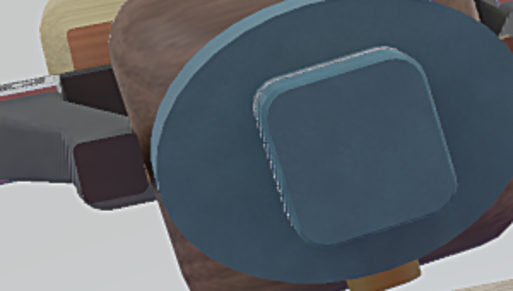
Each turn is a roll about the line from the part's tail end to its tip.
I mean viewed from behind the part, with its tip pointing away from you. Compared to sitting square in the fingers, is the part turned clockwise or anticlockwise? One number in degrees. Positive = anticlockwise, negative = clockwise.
-6
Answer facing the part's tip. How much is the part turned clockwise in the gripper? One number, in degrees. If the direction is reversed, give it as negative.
-6
